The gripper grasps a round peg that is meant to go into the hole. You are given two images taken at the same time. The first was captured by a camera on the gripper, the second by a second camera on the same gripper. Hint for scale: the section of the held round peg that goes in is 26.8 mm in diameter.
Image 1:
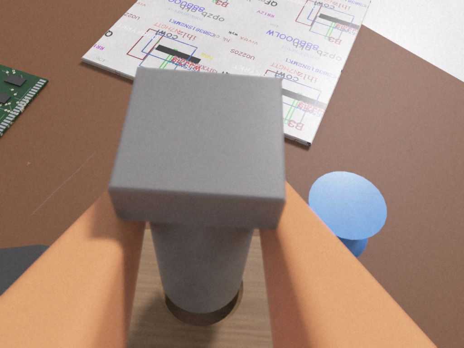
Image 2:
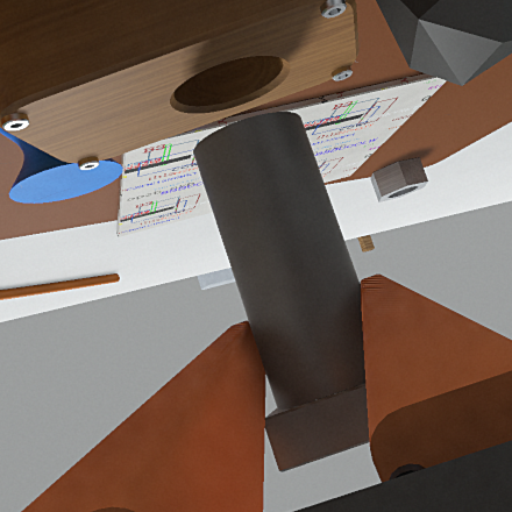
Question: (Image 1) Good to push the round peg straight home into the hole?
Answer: Yes. It's lined up and straight, so guide it straight in.

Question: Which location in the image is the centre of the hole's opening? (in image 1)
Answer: (201, 285)

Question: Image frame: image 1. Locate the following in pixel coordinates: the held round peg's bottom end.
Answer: (201, 272)

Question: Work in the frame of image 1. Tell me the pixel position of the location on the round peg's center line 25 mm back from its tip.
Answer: (202, 239)

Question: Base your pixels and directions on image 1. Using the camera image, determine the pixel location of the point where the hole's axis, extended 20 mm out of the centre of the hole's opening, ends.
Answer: (202, 264)

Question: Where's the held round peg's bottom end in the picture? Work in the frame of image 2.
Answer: (247, 136)

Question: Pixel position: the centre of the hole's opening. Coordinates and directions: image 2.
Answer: (230, 86)

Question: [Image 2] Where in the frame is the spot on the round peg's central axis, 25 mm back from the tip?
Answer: (281, 235)

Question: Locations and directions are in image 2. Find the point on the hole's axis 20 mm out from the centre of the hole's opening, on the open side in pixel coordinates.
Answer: (256, 163)

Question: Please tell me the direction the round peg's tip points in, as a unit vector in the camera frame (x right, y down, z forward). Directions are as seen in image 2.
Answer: [-0.33, -0.93, 0.14]

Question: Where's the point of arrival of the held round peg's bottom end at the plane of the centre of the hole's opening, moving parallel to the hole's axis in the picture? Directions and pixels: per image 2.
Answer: (231, 86)

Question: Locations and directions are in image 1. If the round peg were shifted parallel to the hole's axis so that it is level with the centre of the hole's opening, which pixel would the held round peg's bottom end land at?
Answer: (201, 285)
